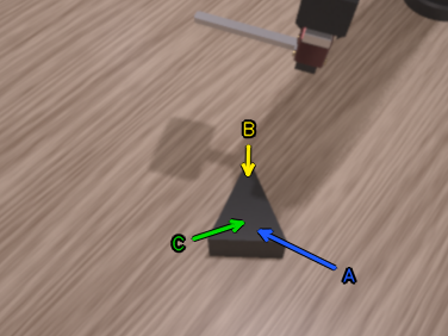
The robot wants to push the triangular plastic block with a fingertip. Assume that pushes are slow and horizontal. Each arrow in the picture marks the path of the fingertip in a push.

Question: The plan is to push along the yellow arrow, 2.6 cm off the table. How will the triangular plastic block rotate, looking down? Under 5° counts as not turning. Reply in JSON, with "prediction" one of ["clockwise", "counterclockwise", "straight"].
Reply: {"prediction": "straight"}
